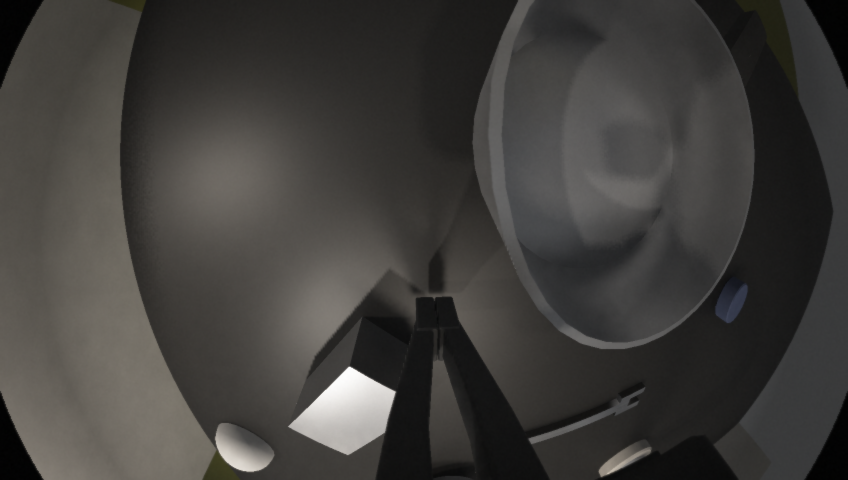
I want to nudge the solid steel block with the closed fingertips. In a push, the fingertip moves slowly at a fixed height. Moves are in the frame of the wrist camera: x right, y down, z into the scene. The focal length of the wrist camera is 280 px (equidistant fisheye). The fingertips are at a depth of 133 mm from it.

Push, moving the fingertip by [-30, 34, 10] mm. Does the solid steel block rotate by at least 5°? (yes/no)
no

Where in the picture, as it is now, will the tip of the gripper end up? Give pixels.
[377, 366]

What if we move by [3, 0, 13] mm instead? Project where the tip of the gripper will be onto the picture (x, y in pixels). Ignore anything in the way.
[439, 306]

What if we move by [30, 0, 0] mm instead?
[493, 311]

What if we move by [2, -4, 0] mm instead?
[438, 305]
